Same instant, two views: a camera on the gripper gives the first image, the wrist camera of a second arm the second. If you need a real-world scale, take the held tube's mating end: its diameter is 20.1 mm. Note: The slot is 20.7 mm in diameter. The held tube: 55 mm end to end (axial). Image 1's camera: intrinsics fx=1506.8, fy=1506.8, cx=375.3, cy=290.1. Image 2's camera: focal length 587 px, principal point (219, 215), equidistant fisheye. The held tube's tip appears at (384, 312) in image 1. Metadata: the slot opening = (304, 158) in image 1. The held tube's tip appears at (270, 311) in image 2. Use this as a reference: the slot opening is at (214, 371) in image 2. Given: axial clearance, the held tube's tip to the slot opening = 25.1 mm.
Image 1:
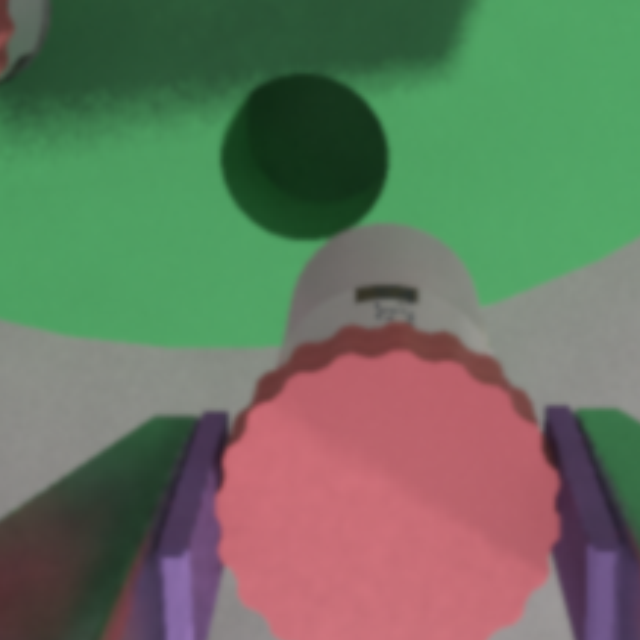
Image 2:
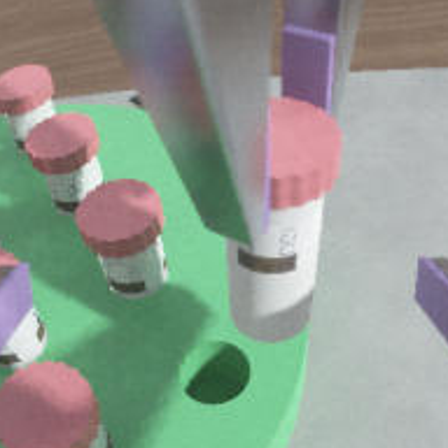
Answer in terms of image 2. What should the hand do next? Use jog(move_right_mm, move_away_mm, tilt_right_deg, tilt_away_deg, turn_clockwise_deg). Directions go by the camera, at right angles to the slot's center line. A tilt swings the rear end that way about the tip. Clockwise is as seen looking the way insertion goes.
jog(-16.4, -2.0, -2, -2, 0)
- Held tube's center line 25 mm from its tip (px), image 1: (385, 386)
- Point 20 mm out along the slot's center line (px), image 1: (285, 189)
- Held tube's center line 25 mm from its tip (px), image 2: (272, 243)
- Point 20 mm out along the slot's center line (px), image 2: (207, 335)
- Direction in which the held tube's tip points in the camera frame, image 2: [0.05, 0.71, 0.70]
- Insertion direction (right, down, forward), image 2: [0.08, 0.68, 0.73]
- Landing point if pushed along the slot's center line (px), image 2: (271, 359)
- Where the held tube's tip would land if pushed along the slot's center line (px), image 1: (394, 258)
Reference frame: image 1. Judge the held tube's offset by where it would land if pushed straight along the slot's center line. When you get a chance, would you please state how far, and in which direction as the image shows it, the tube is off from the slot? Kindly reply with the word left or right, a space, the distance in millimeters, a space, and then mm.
right 11.0 mm
